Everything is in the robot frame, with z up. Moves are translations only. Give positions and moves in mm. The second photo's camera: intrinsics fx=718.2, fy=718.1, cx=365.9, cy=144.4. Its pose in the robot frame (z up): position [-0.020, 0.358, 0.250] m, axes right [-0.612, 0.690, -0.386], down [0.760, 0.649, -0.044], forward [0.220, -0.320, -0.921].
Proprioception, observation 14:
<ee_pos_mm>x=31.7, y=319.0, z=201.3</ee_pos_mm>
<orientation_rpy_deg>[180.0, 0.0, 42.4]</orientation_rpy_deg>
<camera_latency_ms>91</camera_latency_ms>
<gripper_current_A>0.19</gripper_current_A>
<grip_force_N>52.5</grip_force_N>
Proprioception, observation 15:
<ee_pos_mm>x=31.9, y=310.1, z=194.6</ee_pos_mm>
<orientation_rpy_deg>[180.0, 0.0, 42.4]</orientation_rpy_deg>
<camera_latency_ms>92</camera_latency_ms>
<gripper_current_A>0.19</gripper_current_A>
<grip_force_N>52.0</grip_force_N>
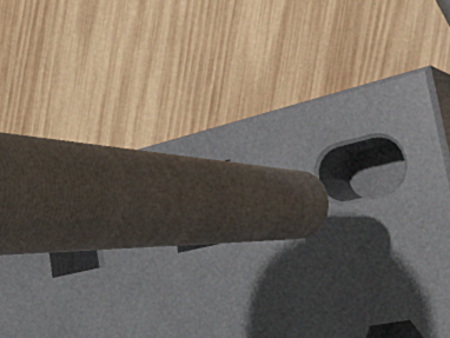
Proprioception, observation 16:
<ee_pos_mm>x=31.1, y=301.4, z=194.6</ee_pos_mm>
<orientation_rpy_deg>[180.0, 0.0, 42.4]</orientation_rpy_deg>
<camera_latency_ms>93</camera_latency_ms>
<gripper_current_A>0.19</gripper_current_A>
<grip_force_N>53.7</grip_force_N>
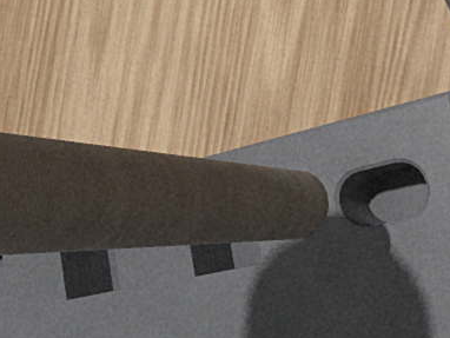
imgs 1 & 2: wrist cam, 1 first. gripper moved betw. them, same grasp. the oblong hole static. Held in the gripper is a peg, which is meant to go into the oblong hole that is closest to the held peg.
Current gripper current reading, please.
0.19 A

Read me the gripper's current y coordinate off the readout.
301.4

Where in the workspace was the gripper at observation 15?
x=31.9, y=310.1, z=194.6

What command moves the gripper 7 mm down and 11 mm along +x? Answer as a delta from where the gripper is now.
x=11.0, y=0.0, z=-7.0
